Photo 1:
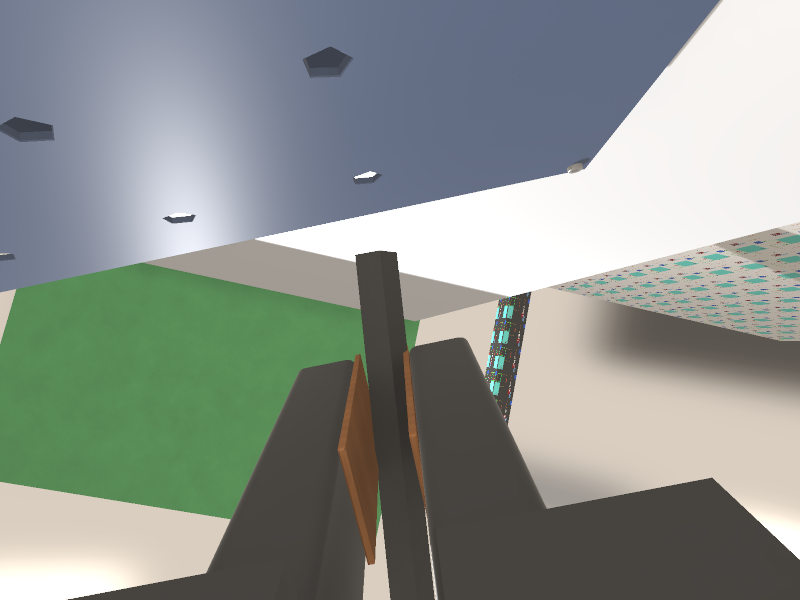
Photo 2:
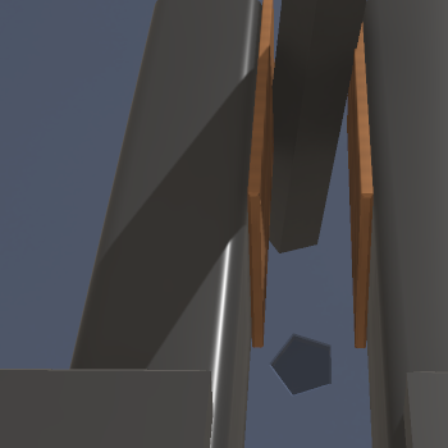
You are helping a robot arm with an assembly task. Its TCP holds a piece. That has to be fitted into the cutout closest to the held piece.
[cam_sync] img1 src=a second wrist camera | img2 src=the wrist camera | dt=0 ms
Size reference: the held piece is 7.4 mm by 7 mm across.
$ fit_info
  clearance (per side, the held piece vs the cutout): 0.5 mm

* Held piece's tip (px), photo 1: (374, 254)
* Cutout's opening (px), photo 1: (327, 64)
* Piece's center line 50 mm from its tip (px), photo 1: (405, 550)
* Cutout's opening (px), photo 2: (303, 364)
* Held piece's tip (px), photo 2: (290, 225)
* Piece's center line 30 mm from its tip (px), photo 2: (315, 67)
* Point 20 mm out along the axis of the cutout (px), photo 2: (303, 306)
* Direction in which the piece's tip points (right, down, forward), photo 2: [-0.10, 0.60, 0.79]
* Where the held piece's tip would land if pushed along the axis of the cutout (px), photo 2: (292, 339)
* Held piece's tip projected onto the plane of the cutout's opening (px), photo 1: (339, 73)
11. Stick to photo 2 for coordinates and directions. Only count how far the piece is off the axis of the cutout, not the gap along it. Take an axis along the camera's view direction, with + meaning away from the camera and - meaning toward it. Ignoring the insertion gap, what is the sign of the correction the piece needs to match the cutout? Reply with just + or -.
-
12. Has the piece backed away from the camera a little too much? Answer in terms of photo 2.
Yes
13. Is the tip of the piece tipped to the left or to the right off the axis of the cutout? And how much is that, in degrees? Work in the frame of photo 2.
Left, 5°
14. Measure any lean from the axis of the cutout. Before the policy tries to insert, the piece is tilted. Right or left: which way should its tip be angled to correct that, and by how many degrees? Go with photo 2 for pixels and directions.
Right, 5 degrees
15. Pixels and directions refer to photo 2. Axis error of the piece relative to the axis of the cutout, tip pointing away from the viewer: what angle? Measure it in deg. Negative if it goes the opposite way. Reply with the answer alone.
-3
